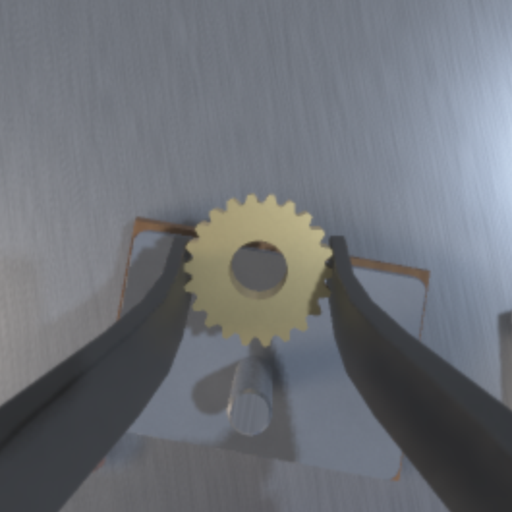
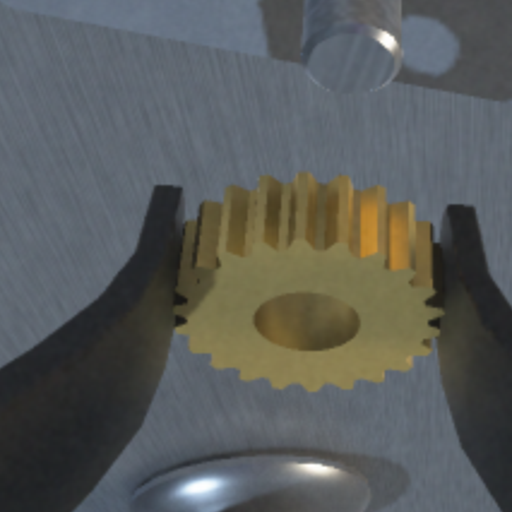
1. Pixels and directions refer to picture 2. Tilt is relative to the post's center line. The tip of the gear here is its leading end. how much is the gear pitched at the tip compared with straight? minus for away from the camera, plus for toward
-2°

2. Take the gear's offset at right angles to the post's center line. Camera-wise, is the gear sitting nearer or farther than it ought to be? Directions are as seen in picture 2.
farther

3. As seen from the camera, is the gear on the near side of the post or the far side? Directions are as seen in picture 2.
far

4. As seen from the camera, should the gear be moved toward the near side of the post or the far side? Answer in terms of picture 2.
near

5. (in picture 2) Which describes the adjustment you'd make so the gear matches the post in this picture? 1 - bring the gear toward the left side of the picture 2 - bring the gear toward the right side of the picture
2

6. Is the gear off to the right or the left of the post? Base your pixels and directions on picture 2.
It's off to the left.
